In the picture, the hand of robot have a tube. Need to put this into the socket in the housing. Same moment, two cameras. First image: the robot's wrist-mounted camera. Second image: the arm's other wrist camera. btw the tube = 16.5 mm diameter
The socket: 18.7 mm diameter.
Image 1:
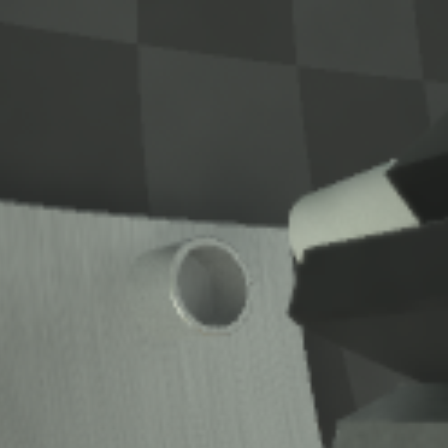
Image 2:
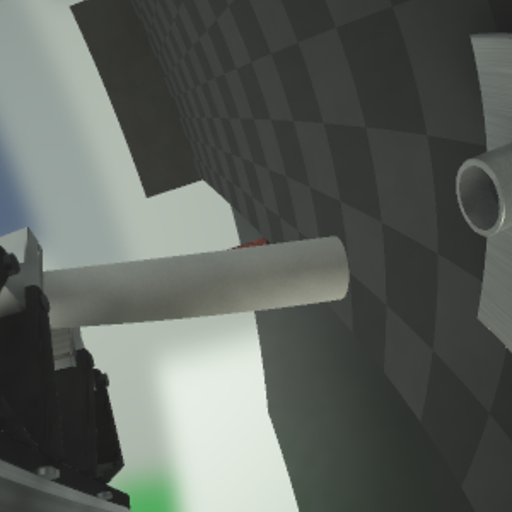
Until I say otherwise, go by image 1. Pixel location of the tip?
(322, 240)
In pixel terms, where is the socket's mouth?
(212, 285)
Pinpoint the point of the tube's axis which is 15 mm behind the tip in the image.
(382, 219)
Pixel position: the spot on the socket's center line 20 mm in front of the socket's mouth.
(256, 277)
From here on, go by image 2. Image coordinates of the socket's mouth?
(478, 198)
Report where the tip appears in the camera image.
(337, 267)
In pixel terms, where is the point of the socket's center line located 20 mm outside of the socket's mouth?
(435, 217)
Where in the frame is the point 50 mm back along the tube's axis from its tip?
(157, 289)
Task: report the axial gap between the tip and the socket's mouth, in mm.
53.4 mm
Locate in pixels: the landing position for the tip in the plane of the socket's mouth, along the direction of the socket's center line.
(471, 212)
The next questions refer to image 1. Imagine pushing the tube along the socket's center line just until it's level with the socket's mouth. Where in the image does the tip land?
(190, 270)
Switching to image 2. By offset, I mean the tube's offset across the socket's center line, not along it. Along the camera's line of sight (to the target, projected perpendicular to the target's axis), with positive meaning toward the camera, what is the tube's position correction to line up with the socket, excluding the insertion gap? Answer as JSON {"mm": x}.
{"mm": 5.8}
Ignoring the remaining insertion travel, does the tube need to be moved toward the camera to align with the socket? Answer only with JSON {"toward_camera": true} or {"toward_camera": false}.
{"toward_camera": true}
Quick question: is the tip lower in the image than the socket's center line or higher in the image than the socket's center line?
Lower
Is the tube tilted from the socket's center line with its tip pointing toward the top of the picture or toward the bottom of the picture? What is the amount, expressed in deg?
Down, 10.4°
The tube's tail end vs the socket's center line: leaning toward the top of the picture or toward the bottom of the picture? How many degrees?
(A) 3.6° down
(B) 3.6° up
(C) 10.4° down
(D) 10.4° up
D
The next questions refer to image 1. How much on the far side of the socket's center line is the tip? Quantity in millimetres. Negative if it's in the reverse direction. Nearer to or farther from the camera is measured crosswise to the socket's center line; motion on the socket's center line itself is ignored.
-4.9
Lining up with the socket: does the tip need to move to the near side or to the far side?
Far side
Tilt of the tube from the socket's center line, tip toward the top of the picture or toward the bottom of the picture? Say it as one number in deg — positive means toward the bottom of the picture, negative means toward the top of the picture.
4.4
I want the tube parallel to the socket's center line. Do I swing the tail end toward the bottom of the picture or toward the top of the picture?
Down
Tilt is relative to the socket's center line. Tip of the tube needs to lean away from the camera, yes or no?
Yes
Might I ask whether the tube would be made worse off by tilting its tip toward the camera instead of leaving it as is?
Yes
